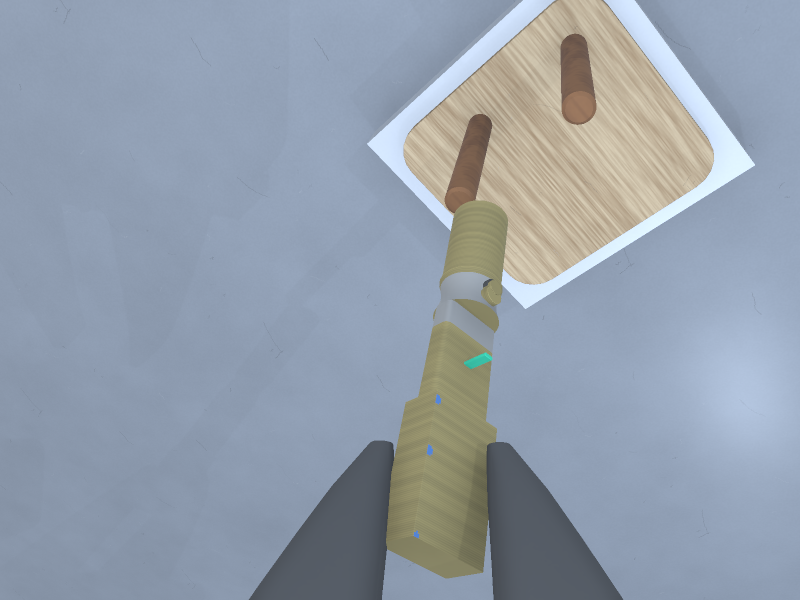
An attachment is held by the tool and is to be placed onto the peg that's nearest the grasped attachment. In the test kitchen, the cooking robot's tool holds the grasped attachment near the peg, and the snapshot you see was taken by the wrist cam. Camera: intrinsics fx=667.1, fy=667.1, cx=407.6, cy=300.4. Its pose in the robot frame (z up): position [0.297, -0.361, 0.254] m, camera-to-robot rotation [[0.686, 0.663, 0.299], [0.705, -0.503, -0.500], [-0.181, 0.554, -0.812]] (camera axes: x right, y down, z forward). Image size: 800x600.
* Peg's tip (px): [459, 202]
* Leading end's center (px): [480, 220]
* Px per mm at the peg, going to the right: 4.0
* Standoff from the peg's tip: 2.6 mm
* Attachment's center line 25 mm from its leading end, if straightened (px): [470, 272]
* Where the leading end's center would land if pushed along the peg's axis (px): [481, 215]
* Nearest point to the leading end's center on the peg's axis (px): [458, 206]
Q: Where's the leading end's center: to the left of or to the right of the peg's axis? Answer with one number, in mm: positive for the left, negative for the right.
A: -6.3
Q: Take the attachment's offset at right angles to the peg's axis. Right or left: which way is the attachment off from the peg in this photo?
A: It's off to the right.
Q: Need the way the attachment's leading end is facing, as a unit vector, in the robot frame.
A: [-0.20, 0.18, -0.96]
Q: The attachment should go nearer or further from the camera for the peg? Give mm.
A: Nearer, 2.3 mm.
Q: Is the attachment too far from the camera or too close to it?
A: Too far from the camera, by 2.3 mm.
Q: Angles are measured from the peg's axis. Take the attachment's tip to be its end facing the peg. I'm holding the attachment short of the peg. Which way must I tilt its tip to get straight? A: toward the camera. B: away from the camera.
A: B
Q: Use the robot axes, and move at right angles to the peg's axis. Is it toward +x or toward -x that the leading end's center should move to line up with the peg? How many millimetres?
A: 6.4 mm -x
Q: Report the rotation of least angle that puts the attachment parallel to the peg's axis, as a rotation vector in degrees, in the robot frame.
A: [-11, -11, 0]
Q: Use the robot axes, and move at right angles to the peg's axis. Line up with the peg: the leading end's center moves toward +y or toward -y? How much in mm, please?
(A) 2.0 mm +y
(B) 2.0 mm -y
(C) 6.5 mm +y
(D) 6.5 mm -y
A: B
